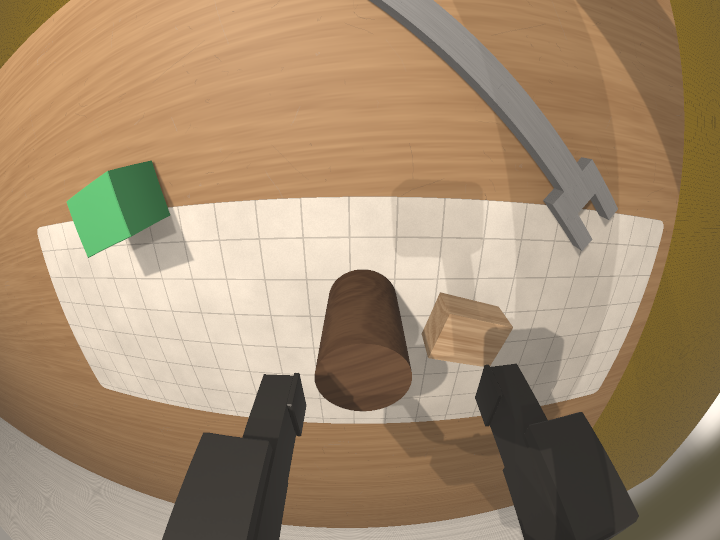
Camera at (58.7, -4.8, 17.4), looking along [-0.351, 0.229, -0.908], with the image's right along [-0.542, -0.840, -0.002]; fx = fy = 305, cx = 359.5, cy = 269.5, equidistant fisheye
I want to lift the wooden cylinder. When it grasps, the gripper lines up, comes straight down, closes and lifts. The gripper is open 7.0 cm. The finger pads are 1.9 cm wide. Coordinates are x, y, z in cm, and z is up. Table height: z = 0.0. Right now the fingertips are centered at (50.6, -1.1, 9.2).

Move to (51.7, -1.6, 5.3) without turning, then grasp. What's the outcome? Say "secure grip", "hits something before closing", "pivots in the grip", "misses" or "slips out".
slips out

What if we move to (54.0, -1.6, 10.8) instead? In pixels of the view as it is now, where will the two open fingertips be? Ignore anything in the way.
(235, 353) and (472, 349)

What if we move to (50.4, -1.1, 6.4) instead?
(314, 349) and (463, 343)

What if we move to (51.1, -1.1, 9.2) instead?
(294, 381) and (475, 374)
